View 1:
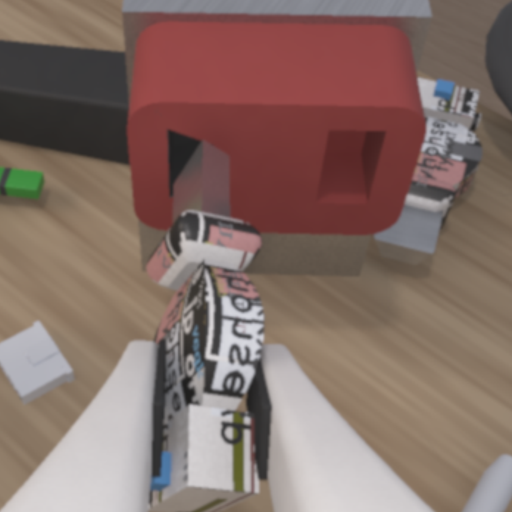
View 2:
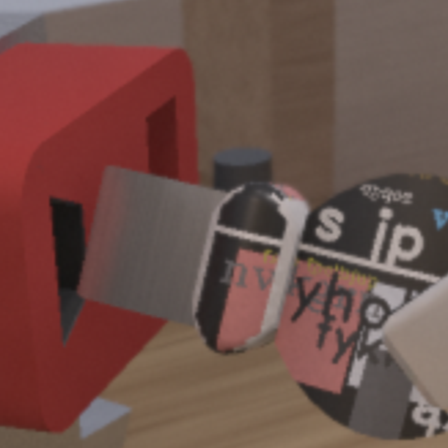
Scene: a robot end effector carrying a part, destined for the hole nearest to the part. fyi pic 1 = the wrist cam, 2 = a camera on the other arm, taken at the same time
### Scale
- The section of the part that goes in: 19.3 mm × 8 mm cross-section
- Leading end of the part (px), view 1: (203,164)
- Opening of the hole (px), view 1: (190,165)
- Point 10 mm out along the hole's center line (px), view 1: (189,196)
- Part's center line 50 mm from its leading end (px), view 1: (200,366)
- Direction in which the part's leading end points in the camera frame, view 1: [0.02, -0.90, 0.43]
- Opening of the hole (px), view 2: (71,261)
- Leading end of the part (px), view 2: (99,231)
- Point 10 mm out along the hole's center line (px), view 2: (135,266)
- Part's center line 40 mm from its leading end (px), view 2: (364,296)
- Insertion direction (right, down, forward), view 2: [-0.92, -0.15, 0.37]
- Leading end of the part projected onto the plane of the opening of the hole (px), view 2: (78,229)
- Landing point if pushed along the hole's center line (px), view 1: (204,154)

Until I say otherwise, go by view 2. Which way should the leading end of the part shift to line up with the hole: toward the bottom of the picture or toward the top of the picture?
Down

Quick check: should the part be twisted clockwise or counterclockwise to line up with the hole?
counterclockwise

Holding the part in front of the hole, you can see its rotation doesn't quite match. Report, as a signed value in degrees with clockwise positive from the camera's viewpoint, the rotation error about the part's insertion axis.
+21 degrees

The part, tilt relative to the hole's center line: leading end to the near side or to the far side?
Near side

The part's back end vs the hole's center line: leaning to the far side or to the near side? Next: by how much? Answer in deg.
Far side, 4 deg

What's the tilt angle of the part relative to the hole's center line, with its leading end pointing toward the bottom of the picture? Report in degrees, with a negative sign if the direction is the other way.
-9

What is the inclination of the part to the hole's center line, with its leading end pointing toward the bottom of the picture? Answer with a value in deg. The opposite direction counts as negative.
-9

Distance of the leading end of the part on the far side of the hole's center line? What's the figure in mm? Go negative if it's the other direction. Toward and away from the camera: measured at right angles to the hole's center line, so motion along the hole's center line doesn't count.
2

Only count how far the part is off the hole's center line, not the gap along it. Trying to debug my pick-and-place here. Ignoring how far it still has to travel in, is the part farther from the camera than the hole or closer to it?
Farther

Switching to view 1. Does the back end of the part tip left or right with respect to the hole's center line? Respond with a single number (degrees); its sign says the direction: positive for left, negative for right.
-1

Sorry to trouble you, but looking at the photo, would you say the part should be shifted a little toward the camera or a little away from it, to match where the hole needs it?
away

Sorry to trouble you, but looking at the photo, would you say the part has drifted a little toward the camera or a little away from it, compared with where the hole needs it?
toward
